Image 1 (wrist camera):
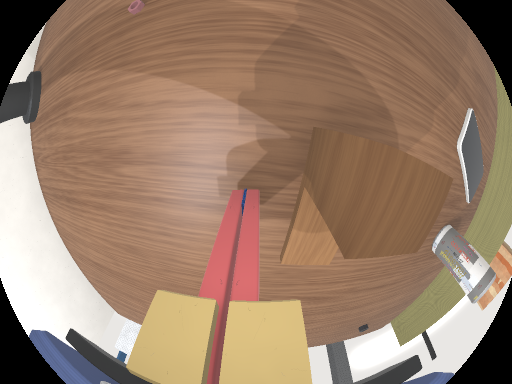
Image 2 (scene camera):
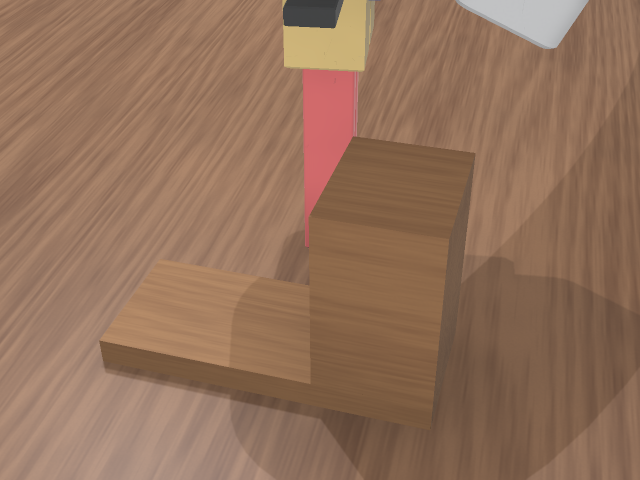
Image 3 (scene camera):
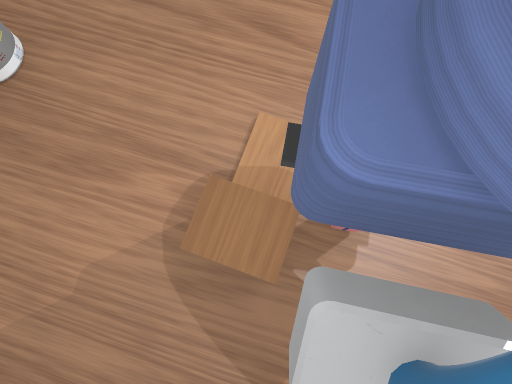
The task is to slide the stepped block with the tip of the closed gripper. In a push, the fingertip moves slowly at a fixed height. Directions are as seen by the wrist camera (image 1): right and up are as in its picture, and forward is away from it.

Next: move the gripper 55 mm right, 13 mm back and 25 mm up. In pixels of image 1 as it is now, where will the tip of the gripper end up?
(327, 163)

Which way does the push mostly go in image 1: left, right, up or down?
right

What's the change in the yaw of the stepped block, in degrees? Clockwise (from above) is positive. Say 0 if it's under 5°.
11
